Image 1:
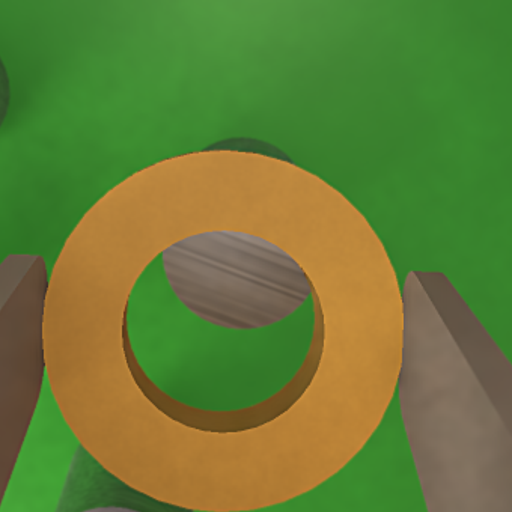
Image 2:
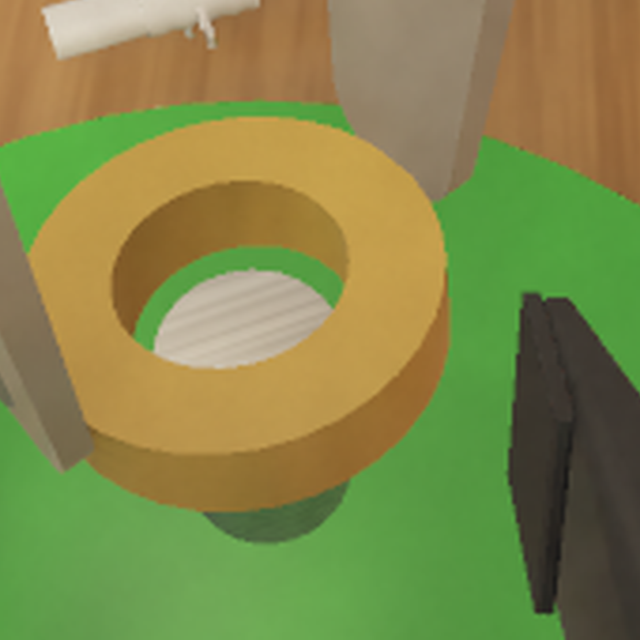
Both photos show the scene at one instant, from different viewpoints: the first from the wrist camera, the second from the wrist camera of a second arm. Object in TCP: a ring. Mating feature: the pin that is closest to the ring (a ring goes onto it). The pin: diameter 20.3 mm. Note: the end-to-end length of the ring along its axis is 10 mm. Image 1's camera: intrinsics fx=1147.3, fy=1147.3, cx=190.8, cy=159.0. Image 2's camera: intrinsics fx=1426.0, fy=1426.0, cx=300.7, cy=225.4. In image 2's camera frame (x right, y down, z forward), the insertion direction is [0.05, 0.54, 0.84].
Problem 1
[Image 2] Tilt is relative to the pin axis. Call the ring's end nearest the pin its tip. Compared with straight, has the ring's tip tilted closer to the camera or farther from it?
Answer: Closer to the camera.
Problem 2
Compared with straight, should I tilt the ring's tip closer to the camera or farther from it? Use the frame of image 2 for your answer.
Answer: Farther from the camera.
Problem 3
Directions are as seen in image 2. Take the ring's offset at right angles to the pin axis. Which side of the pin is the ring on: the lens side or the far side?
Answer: the lens side
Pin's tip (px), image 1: x=242, y=252
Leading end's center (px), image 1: x=220, y=317
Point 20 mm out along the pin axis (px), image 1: x=242, y=299
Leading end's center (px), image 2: x=245, y=332
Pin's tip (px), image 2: x=248, y=352
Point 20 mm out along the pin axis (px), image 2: x=230, y=252
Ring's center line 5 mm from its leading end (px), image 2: x=237, y=300
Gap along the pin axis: 13 mm
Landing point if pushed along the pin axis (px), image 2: x=256, y=394
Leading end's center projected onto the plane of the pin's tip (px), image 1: x=222, y=285
